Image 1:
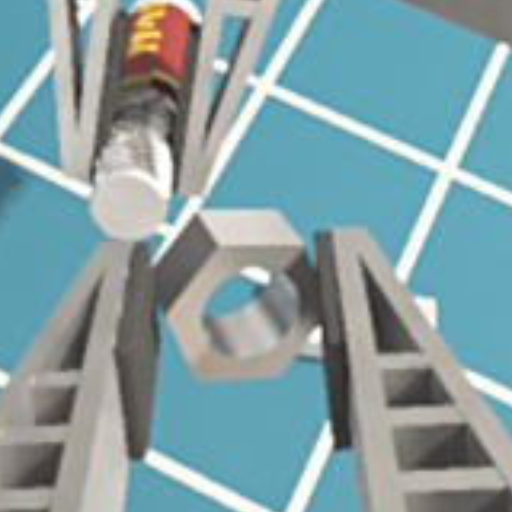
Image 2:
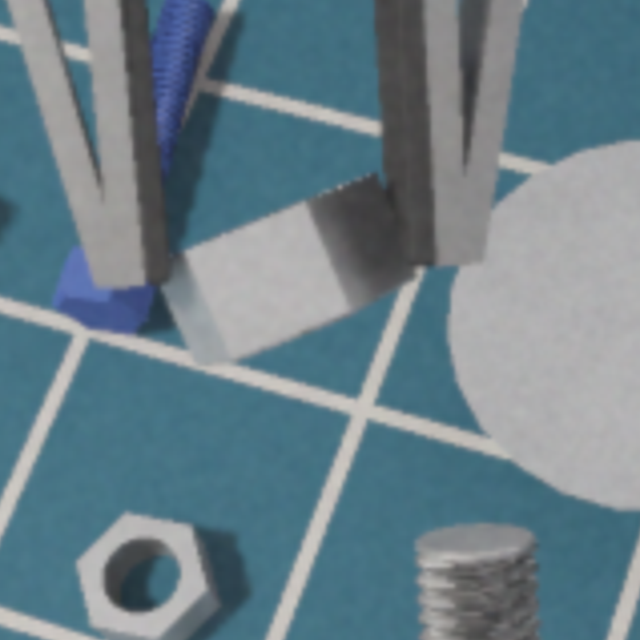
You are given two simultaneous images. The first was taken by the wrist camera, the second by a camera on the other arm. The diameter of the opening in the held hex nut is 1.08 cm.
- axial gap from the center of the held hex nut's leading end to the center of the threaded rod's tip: 0.0178 m
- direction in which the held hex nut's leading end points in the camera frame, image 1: [-0.29, -0.39, 0.88]
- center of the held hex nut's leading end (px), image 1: (224, 273)
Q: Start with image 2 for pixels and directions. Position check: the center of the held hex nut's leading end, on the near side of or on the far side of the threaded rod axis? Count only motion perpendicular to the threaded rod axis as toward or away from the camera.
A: near side
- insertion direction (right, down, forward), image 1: [0.04, -0.38, 0.93]
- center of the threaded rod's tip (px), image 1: (127, 207)
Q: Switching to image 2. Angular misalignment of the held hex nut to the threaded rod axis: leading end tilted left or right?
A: right
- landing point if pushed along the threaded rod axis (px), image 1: (226, 203)
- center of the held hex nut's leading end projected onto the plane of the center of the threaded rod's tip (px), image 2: (323, 550)
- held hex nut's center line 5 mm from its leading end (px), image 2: (281, 262)
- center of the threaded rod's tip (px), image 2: (475, 537)
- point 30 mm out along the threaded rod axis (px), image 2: (457, 151)
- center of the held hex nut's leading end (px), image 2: (307, 323)
